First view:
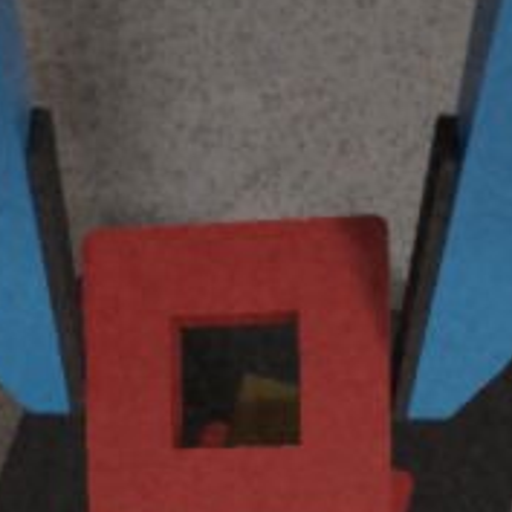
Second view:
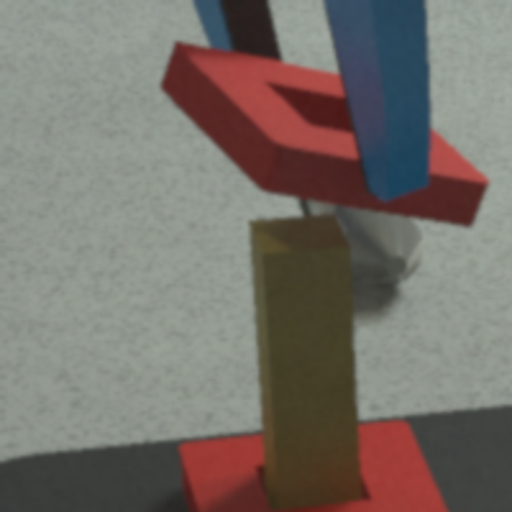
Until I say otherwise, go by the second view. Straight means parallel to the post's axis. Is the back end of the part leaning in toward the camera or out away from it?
away

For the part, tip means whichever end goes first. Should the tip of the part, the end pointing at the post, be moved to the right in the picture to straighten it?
Yes

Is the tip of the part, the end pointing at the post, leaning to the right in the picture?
No

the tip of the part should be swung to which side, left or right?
right

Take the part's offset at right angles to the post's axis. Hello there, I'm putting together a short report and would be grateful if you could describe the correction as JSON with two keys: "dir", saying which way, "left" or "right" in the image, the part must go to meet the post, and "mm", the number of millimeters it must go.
{"dir": "left", "mm": 2.3}

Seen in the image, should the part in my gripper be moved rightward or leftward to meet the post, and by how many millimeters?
Leftward, 2.3 mm

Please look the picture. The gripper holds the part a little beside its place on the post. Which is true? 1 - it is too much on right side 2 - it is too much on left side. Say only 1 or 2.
1

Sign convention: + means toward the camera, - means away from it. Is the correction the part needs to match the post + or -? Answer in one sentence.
The correction is -.

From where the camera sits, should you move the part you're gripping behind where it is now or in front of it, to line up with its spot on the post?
Behind

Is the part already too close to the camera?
Yes
